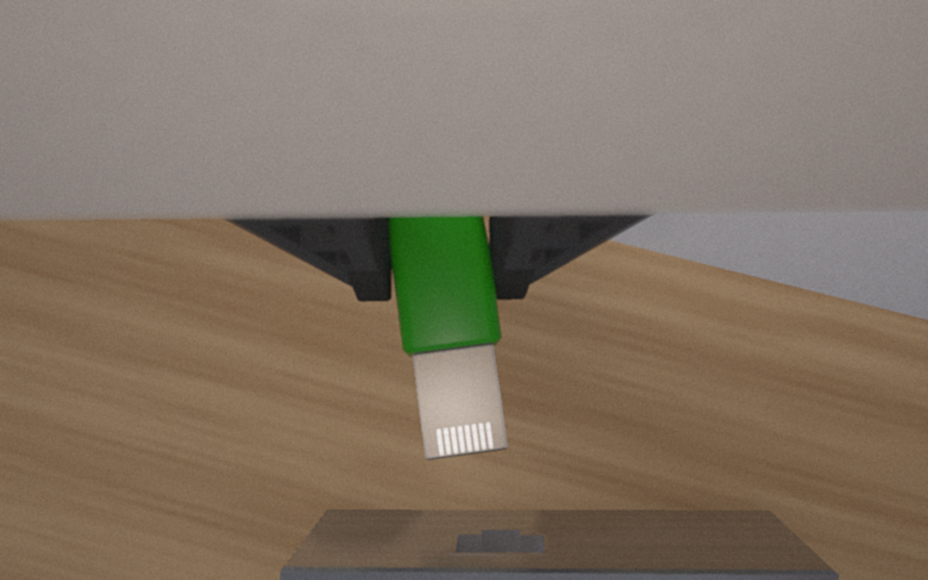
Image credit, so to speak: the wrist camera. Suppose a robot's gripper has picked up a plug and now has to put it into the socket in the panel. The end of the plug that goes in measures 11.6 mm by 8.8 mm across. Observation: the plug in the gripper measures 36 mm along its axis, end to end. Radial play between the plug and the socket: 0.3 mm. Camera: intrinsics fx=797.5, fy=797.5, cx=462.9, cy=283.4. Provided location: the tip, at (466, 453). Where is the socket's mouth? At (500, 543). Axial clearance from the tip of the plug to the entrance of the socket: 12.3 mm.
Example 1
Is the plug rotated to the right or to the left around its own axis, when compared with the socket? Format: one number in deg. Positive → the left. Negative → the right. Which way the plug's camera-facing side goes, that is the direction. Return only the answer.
-5.0
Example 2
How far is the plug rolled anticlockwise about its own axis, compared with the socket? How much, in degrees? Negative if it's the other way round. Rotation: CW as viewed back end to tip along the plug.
5.0
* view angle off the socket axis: 70.9°
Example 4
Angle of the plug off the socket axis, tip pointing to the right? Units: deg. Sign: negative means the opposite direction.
7.0
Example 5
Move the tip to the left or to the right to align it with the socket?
right
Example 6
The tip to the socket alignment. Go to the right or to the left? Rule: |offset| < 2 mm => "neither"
right
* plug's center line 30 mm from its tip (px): (439, 249)
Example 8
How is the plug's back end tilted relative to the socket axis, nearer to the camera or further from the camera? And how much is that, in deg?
further, 8.8°
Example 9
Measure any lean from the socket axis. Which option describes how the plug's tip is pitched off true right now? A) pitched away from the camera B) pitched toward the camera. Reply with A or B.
B
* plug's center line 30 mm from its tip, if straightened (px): (463, 244)
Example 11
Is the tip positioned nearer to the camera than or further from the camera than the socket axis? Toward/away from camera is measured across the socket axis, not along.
further
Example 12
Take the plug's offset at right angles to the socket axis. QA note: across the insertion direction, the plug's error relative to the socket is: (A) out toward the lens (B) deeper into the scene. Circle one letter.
B
